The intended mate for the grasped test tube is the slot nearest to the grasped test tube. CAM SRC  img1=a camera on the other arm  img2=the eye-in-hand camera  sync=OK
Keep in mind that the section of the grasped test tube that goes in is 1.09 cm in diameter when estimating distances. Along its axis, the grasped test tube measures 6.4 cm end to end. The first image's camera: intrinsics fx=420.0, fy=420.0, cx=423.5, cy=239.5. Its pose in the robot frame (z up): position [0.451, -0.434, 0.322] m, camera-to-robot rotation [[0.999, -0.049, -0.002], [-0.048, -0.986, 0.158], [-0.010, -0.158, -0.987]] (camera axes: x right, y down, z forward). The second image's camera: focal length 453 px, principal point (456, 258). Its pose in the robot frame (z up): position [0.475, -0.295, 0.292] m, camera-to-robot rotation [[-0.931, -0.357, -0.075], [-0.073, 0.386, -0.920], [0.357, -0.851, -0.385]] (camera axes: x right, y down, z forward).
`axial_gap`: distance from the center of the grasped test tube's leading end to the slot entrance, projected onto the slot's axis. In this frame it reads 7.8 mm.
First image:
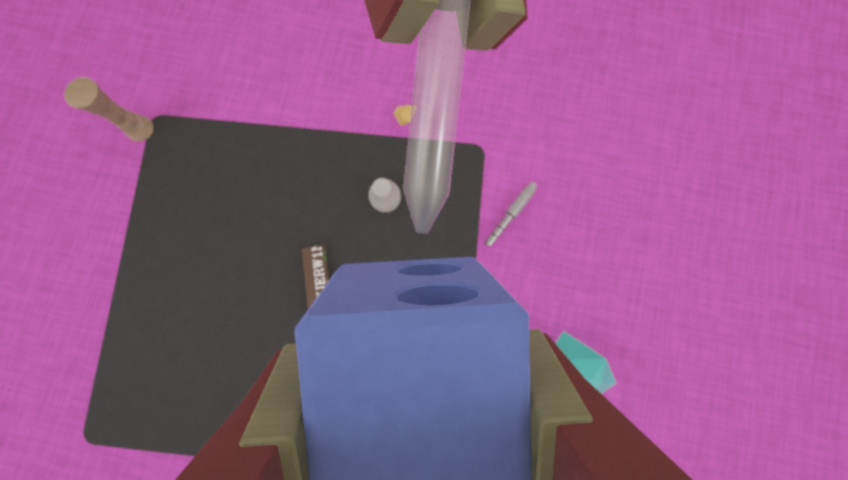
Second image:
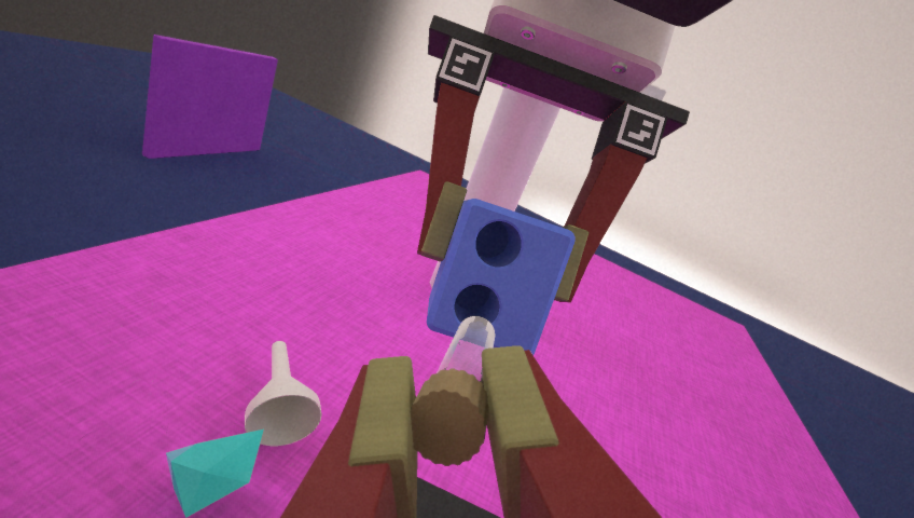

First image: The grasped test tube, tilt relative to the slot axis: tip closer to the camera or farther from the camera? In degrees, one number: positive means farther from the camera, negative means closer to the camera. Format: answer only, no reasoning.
-4

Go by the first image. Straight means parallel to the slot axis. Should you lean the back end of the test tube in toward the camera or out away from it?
toward
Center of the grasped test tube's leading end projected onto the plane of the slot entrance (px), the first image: (423, 264)
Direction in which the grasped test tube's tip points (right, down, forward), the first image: [-0.11, 0.99, 0.07]
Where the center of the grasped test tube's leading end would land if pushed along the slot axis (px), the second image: (477, 319)

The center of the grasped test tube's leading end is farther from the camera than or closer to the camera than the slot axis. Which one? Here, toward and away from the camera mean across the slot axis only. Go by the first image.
Farther

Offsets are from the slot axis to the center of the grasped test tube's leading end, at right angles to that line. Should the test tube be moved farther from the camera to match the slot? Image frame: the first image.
No
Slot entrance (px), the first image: (429, 267)
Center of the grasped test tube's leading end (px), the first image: (421, 232)

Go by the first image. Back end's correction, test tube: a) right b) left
b
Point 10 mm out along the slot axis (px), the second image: (479, 314)
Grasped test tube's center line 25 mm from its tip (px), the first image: (433, 127)
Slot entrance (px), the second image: (477, 307)
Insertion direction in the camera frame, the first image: [0.05, 0.99, 0.14]
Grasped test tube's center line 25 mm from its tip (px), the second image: (470, 352)
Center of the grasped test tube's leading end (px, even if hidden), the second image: (479, 325)
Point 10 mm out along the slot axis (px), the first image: (427, 225)
